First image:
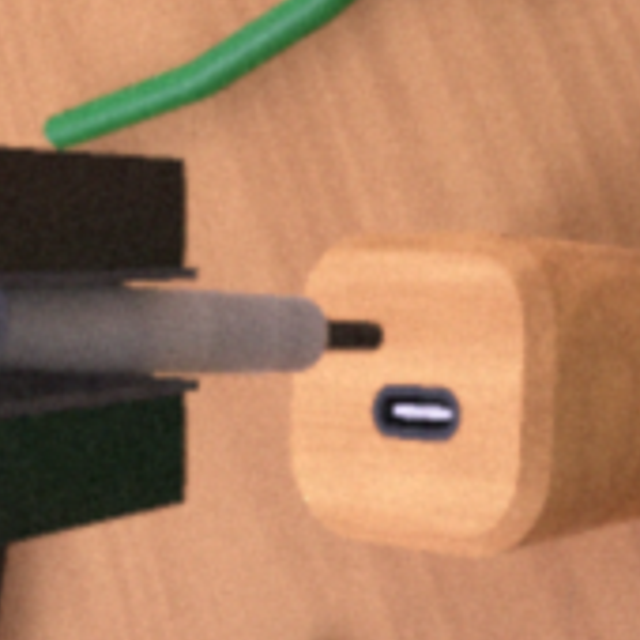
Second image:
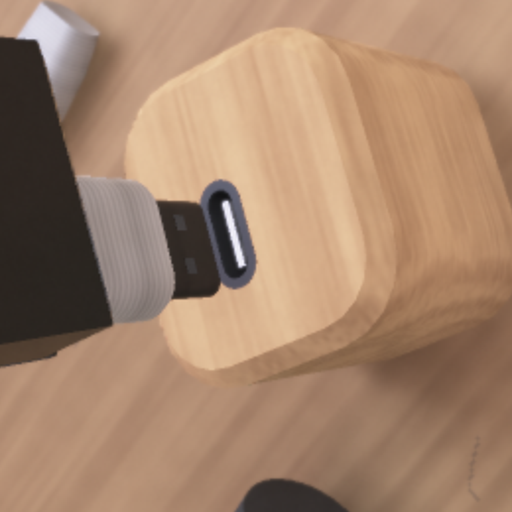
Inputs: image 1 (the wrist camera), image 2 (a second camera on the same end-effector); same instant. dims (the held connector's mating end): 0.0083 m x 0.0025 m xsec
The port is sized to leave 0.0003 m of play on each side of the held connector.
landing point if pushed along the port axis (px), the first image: [451, 335]
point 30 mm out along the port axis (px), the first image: [106, 436]
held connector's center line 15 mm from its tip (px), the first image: [186, 330]
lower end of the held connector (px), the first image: [348, 335]
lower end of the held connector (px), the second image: [202, 249]
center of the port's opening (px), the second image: [227, 234]
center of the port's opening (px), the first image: [415, 412]
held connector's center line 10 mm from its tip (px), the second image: [110, 250]
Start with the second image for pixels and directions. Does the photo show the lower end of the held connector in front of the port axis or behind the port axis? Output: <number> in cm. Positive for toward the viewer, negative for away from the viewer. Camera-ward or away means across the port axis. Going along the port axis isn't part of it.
+0.79
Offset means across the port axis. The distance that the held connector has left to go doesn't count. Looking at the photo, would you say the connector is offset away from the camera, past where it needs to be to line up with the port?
No
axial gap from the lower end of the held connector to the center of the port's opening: 1.21 cm
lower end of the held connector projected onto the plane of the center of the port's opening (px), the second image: [294, 246]
